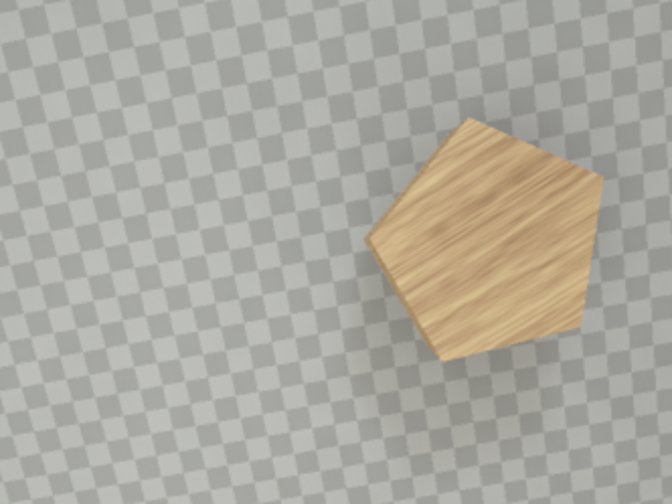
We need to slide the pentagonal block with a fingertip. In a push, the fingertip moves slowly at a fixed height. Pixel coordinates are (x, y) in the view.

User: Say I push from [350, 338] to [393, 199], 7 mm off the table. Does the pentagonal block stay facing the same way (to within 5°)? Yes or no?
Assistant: No
